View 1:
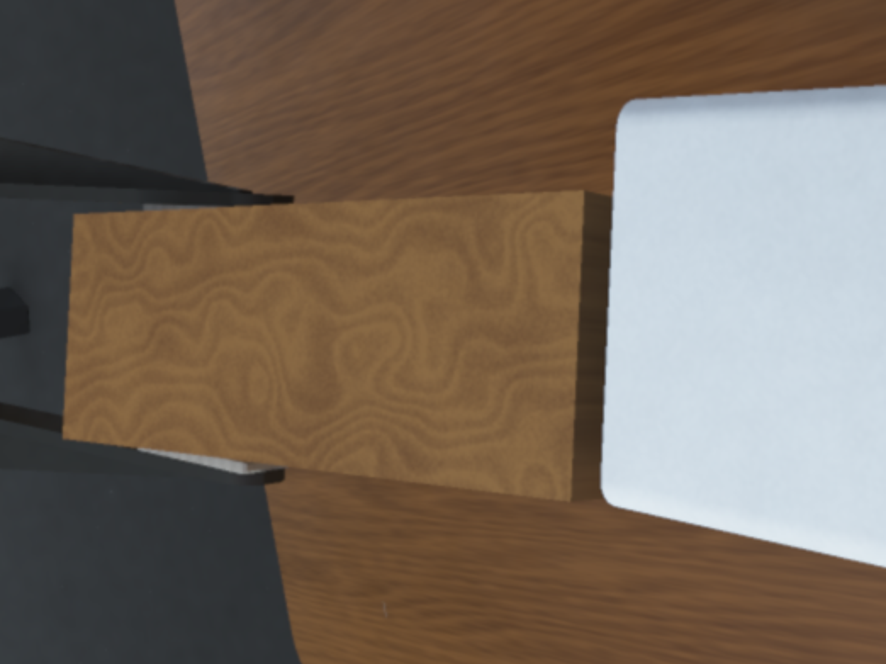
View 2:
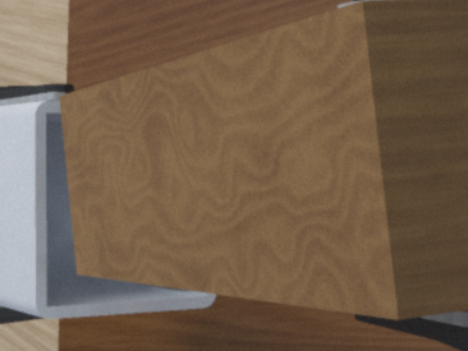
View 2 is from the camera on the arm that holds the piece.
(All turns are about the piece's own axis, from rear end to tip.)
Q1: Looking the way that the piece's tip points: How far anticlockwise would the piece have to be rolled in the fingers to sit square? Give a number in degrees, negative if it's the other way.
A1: -5
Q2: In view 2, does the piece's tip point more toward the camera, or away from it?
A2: Away
